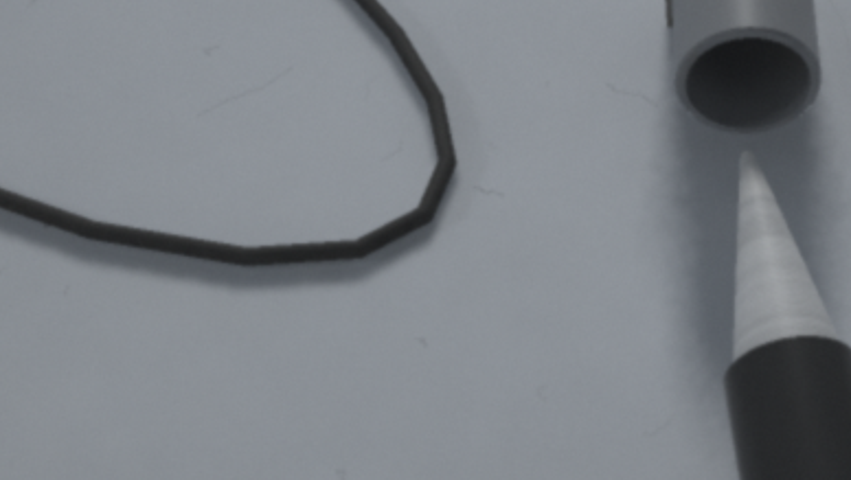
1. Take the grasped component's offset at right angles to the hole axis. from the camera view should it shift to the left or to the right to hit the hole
to the right
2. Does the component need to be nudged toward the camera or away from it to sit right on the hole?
Toward it
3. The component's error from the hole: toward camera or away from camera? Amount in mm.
Away from camera, 2.1 mm.
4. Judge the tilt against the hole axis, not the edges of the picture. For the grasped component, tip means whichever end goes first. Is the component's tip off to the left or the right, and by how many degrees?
The left, 6°
